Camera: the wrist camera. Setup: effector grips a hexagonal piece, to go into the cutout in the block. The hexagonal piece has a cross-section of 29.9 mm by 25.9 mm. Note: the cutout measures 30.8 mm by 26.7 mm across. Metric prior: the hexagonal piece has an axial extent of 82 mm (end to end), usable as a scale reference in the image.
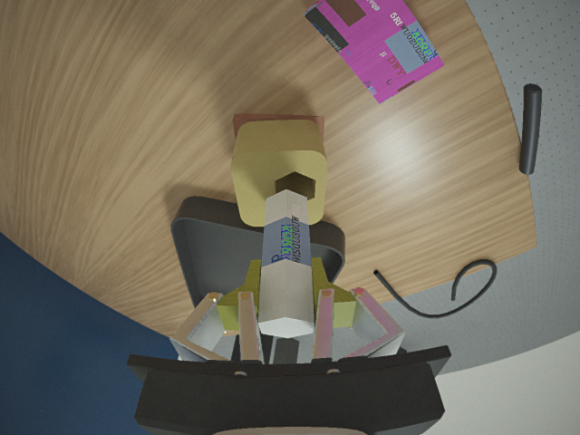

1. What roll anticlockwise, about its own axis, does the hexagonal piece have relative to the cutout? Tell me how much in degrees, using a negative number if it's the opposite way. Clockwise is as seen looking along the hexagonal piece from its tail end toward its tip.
1

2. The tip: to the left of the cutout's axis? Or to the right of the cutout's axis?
Left

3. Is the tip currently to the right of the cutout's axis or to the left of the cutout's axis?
Left

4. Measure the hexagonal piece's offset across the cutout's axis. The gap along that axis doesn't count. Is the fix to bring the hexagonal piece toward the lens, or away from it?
Toward the lens, 6.6 mm.

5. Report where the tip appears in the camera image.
x=287, y=206

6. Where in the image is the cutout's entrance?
x=294, y=189

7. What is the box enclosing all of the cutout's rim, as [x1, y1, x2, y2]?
[274, 172, 315, 205]

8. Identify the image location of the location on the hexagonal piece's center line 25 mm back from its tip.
x=287, y=236

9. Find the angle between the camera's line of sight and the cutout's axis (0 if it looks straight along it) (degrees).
42

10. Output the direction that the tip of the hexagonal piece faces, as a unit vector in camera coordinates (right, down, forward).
[0.00, -0.74, 0.67]

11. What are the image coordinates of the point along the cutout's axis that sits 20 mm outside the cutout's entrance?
x=296, y=211

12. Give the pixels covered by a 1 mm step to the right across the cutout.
1.5

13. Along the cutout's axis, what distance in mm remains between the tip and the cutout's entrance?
8.4 mm

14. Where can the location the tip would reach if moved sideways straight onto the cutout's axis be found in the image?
x=295, y=198

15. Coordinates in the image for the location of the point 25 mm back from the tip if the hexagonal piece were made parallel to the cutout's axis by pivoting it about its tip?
x=287, y=236

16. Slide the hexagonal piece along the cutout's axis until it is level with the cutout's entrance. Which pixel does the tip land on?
x=286, y=197
